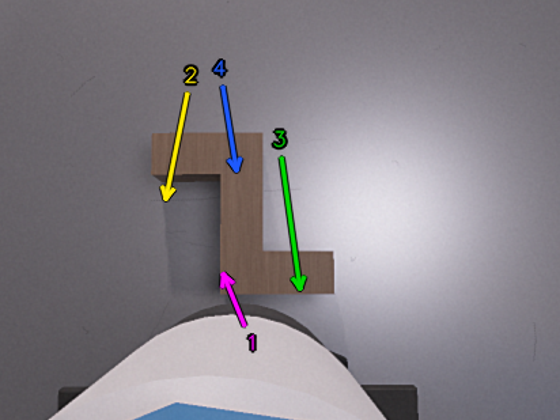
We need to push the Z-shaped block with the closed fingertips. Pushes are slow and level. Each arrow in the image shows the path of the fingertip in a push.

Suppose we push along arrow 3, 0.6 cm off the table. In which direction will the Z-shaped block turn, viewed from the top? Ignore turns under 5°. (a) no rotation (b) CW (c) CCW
b
